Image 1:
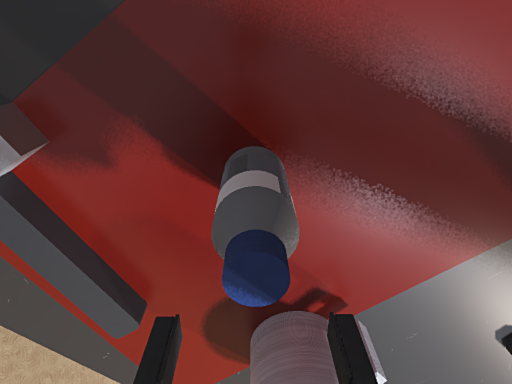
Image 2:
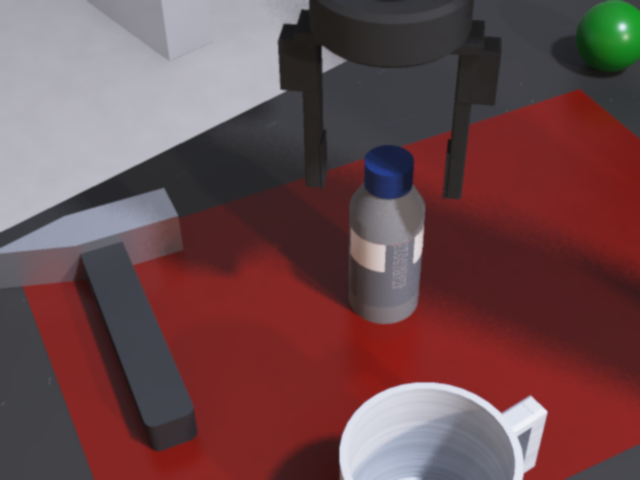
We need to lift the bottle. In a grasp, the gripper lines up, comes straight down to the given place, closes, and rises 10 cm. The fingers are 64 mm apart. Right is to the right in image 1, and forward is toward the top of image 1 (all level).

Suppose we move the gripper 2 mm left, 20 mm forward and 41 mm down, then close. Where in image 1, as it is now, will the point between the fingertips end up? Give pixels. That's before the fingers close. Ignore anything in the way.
(249, 235)

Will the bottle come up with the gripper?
Yes
